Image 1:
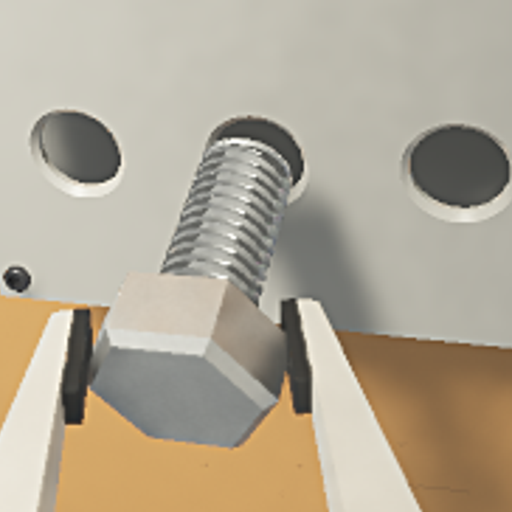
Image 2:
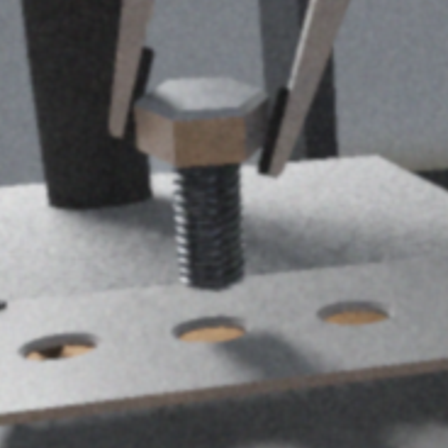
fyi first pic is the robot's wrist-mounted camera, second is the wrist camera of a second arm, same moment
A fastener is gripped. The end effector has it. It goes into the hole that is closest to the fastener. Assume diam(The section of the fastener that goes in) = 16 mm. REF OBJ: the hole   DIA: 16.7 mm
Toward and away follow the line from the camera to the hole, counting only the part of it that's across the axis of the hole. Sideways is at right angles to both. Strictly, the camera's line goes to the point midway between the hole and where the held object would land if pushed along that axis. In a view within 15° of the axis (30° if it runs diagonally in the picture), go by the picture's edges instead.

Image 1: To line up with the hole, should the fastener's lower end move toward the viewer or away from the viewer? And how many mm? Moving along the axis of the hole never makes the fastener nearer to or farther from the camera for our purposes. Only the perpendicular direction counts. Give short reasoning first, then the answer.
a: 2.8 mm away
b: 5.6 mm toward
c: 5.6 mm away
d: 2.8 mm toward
Image 1: tip at (246, 170), hole at (256, 163)
Image 2: tip at (212, 277), hole at (211, 328)
Let g be the gap along the axis, d the offset away from image 1's camera, and s the offset to the right in image 1
s ≈ -0.9 mm
In image 1 it looks 1.7 mm out along the axis: 0.57 g + 0.82 d = 1.7
In image 2 it looks 12.1 mm out along the axis: 0.95 g - 0.28 d - 0.14 s = 12.1
Solving: g = 11.0 mm, d = -5.6 mm
=> c
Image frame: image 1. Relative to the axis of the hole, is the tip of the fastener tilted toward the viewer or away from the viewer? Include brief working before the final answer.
If it were straight, the fastener would be seen about 36° from end-on
It's seen about 47° from end-on
Its back end leans 47 - 36 = 11° away from the viewer, so its tip points toward the viewer
=> Toward
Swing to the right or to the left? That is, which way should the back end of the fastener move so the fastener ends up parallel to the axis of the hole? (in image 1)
Left
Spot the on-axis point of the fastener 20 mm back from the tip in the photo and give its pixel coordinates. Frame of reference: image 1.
(217, 262)
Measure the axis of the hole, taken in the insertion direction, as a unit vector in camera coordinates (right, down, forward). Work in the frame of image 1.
[0.30, -0.48, 0.82]
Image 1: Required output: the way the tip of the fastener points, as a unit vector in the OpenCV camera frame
[0.25, -0.67, 0.70]
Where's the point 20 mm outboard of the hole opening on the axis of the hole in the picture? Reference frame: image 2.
(203, 245)
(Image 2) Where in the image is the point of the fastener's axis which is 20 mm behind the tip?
(208, 199)
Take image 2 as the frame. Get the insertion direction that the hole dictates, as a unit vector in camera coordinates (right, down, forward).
[0.06, 0.95, 0.31]
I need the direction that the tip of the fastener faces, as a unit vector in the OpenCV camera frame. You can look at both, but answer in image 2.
[0.01, 0.86, 0.52]
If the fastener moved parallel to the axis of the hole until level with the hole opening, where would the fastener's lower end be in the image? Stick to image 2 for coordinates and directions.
(217, 320)
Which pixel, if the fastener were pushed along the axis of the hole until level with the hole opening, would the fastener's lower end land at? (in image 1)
(263, 138)
